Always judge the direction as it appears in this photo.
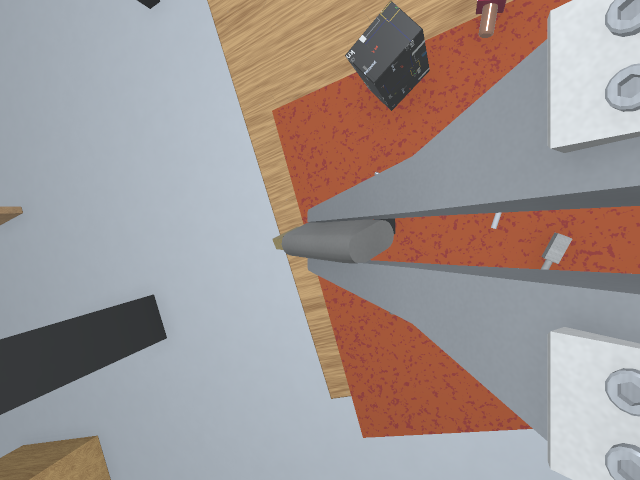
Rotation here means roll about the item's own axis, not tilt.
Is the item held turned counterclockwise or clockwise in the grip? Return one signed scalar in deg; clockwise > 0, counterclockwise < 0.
-25
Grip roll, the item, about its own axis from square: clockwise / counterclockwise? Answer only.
Counterclockwise
